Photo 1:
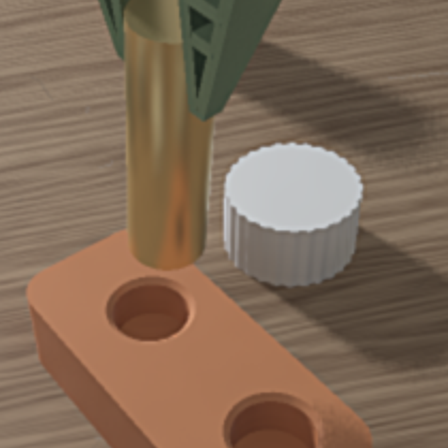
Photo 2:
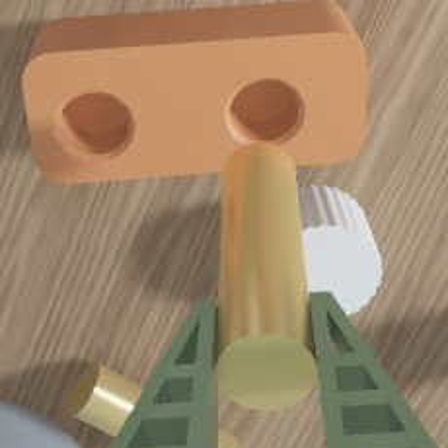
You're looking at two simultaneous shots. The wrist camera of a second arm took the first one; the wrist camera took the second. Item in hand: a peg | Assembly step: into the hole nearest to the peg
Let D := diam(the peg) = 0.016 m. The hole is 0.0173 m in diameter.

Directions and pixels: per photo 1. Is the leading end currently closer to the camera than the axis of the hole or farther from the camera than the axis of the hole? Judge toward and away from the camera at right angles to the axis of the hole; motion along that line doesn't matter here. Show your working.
Photo 1: leading end at (166, 240), hole at (150, 308)
Photo 2: leading end at (259, 174), hole at (264, 114)
Let g be the gap along the axis, d the offset away from photo 1's camera, and s the offset to the right in photo 1
s ≈ 4.3 mm
In photo 1 it looks 13.5 mm out along the axis: 0.68 g + 0.73 d - 0.01 s = 13.5
In photo 2 it looks -4.3 mm across the axis (right is positive): 0.73 d - 0.69 s = -4.3
Solving: g = 21.9 mm, d = -1.8 mm
So: Closer
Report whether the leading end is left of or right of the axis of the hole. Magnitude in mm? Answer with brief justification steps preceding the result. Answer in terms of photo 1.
Leading end at (166, 240), hole at (150, 308)
Gap along the axis ≈ 21.9 mm
Pushed straight in, it lands at (170, 313)
Its miss has a component of 19.4 px right
Scale that way ≈ 4.54 px/mm
Offset = 19.4 / 4.54 = 4.3 mm
So: Right, 4.3 mm
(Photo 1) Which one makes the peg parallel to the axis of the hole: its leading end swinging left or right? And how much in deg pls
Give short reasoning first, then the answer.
Leading end at (166, 240)
50 mm back along its center line: (172, 38)
If it were straight, that would be at (156, 26)
The difference has a component of 14.8 px right
At about 5.96 px/mm, that's 14.8 / 5.96 = 2.5 mm
Its tail end leans asin(2.5 / 50) = 3° that way, so its leading end points left
So: Right, 3°
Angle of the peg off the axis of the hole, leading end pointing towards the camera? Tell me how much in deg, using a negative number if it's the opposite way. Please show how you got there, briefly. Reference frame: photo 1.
If it were straight, the peg would be seen about 47° from end-on
It's seen about 43° from end-on
Its tail end leans 47 - 43 = 4° closer to the camera, so its leading end points farther from the camera
So: -4
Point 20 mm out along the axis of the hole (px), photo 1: (146, 242)
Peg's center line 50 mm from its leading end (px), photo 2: (265, 348)
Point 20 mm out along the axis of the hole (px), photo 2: (275, 158)
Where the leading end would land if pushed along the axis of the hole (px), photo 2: (249, 124)
